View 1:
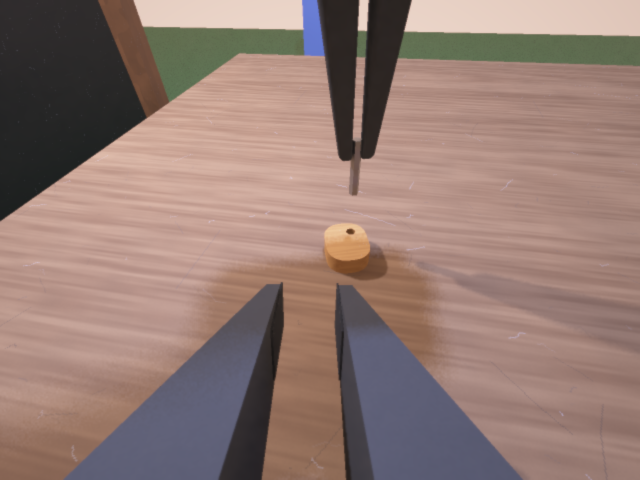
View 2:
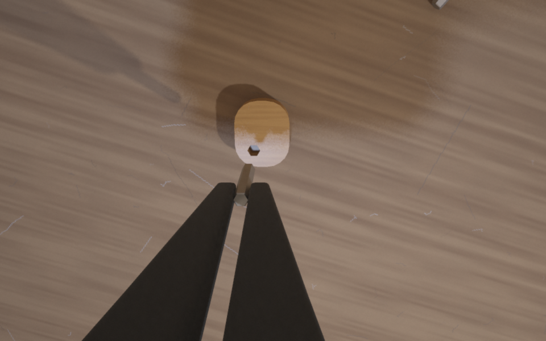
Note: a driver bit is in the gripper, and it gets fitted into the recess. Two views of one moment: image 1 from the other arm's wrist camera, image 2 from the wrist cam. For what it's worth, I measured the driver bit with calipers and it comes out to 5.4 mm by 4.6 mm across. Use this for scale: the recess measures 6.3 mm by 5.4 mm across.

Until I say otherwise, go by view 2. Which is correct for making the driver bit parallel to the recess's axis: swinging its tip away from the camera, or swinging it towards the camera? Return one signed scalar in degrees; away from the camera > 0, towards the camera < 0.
0
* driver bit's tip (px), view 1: x=353, y=193
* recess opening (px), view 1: x=350, y=231
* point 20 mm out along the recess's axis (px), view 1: x=352, y=206
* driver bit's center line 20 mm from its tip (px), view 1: x=355, y=161
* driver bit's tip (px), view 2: x=248, y=168
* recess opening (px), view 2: x=253, y=150
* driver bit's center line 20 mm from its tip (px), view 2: x=244, y=186
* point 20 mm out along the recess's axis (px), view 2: x=250, y=162
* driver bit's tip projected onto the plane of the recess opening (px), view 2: x=253, y=150
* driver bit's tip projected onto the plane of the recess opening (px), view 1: x=350, y=231
